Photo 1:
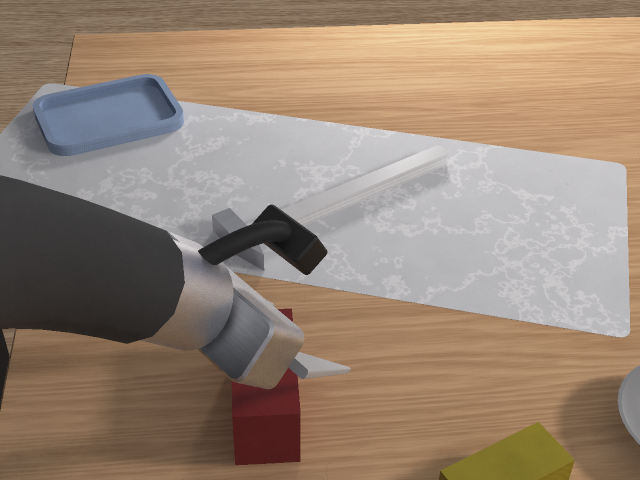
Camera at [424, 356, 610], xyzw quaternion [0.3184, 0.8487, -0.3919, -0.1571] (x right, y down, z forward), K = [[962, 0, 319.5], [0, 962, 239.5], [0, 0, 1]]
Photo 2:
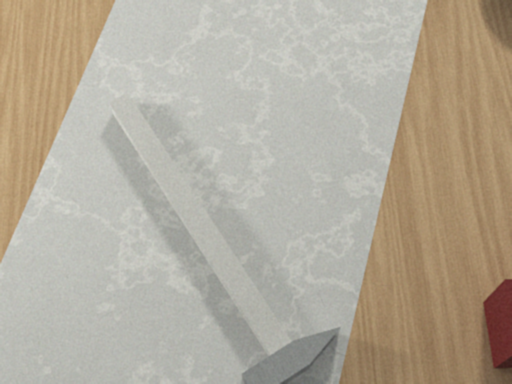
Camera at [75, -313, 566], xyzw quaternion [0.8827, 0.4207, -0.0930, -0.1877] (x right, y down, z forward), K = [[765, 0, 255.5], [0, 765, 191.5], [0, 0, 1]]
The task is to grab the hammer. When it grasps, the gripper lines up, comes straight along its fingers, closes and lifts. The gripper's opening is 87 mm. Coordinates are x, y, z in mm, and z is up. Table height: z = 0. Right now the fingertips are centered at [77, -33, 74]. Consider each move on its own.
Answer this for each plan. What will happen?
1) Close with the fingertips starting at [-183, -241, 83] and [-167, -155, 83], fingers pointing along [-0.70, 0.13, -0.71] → The fingers miss it, and close on air.
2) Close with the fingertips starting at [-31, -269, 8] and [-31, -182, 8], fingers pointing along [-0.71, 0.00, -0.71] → It's held firmly, and lifts cleanly.
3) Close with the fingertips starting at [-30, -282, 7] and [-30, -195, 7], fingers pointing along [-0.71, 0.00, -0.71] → It's held firmly, and lifts cleanly.
